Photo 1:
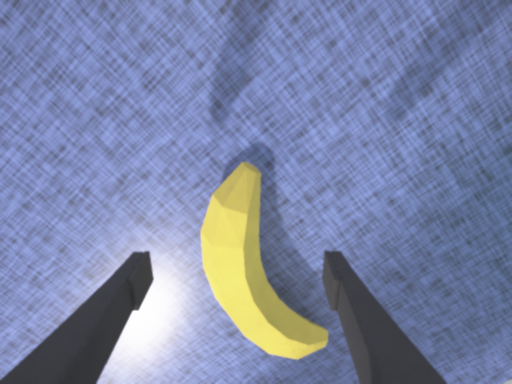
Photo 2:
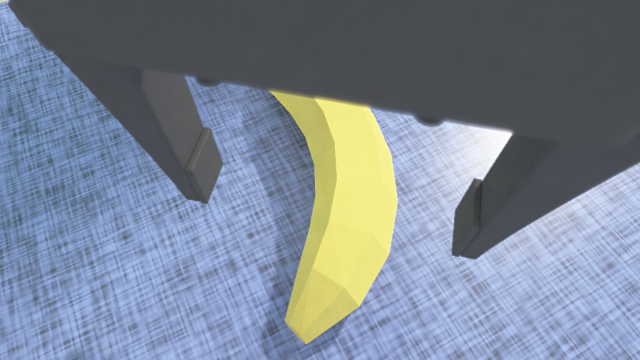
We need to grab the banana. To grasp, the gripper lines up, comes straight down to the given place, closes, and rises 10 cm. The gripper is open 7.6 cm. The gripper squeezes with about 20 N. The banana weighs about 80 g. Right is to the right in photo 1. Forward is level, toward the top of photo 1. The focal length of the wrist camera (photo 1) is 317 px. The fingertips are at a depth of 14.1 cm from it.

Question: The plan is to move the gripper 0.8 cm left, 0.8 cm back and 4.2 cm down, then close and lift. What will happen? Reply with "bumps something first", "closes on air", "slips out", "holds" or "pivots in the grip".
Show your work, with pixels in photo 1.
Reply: Open fingertips: [163, 234] and [294, 233]
Their height above the table: 1.0 cm
Way in: clear.
The fingers overlap it by 1.9 cm from their tips.
Width at the pads: 3.2 cm
Once gripped, the pads press on it head-on.
Weight: about 80 g
Center of mass: [253, 284], 3.6 cm horizontally from the middle of where it's gripped
The pads can hold that.
Answer: holds

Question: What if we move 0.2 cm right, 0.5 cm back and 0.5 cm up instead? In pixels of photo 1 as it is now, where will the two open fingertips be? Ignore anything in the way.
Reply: [155, 282] and [329, 282]

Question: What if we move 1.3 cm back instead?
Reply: [155, 289] and [320, 289]
